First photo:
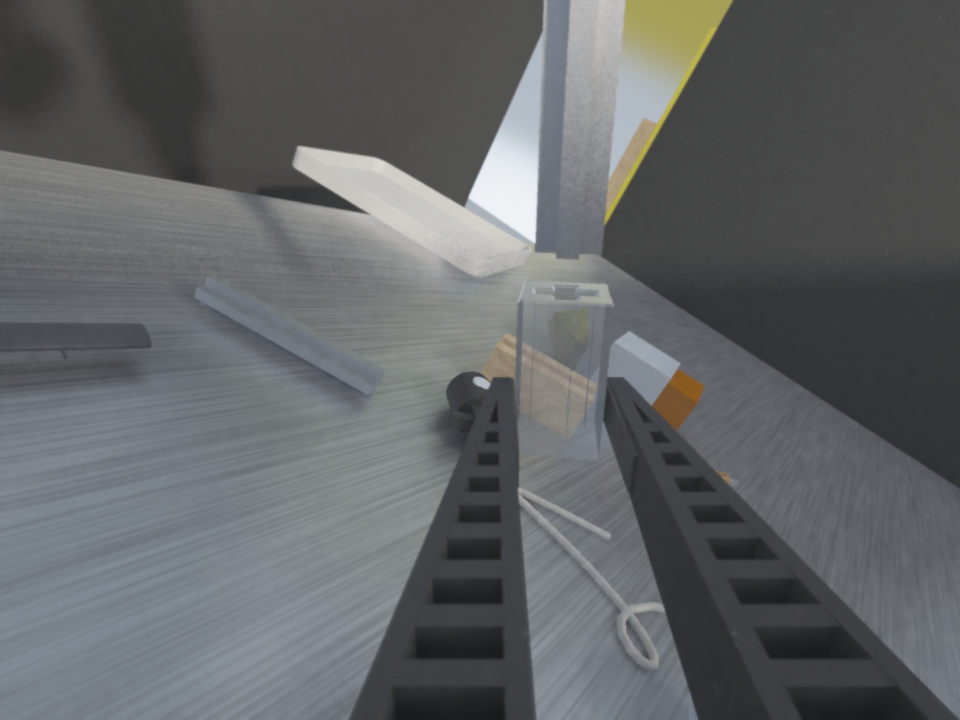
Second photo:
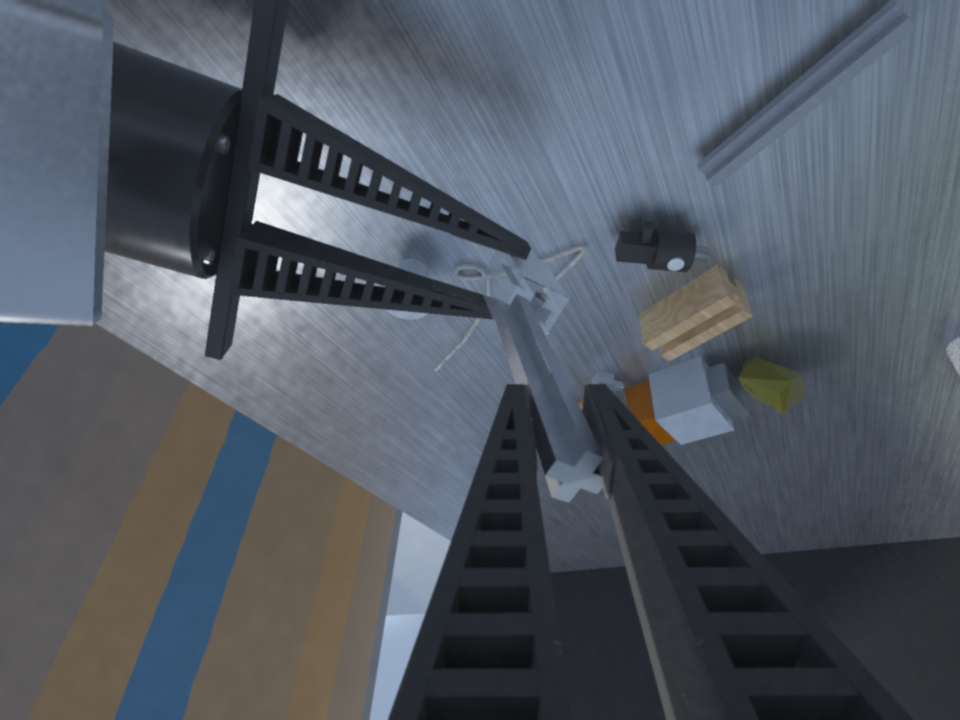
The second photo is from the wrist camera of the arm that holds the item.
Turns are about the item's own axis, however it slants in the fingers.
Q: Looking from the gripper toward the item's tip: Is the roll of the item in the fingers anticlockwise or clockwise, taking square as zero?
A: Clockwise
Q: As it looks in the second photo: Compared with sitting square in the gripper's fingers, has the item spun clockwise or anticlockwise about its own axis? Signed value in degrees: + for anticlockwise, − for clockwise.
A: -29
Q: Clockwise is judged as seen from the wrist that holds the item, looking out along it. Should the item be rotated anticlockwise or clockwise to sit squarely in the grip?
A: Anticlockwise
